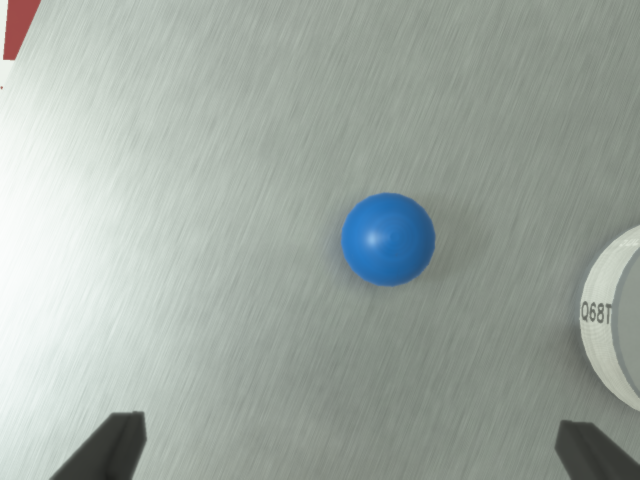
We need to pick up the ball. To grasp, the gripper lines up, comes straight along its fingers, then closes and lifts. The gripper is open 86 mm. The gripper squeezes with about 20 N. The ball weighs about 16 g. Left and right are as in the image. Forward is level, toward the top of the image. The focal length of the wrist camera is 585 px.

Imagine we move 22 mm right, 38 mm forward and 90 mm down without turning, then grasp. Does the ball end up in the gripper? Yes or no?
No
